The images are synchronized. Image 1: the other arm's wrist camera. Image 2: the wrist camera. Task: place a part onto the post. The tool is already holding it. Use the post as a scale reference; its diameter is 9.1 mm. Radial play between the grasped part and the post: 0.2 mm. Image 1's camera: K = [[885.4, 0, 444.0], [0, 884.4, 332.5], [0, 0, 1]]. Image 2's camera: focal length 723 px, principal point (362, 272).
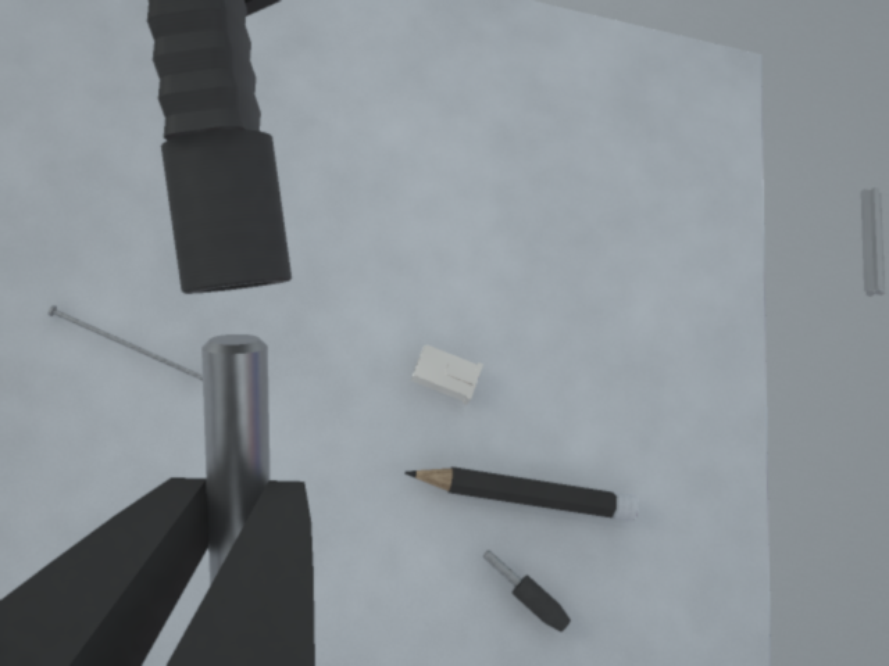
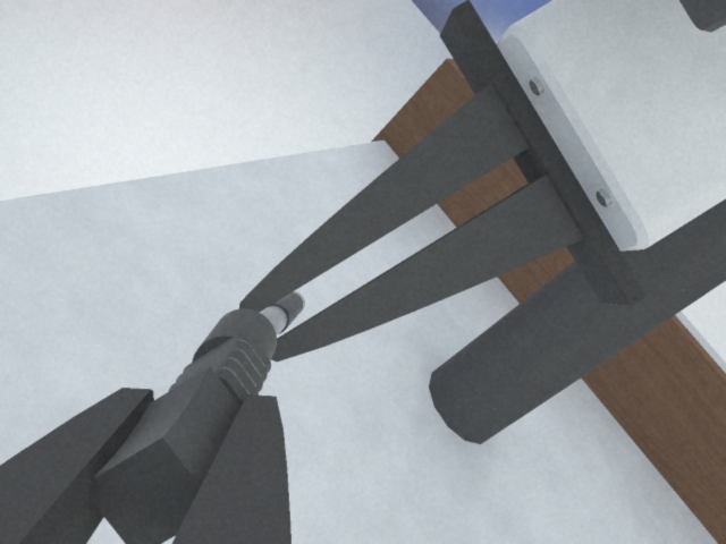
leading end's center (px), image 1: (237, 287)
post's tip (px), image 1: (234, 339)
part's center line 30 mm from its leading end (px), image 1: (207, 68)
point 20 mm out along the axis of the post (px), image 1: (230, 195)
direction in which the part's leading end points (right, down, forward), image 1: [0.13, 0.99, 0.03]
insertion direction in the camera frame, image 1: [-0.02, 0.98, 0.21]
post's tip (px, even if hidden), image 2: (247, 341)
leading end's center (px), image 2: (245, 338)
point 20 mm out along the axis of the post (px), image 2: (235, 351)
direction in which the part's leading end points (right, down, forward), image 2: [0.04, -0.24, 0.97]
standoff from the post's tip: 7.7 mm
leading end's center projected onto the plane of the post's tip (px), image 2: (249, 335)
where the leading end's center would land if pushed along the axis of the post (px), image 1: (239, 341)
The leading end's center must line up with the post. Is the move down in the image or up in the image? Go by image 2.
down
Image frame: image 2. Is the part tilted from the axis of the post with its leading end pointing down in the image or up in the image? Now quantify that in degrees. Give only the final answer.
up, 13°
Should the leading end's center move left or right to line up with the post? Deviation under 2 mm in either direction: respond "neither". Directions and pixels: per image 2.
neither
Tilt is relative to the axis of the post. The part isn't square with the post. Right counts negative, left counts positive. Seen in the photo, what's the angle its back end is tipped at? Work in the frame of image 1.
6°
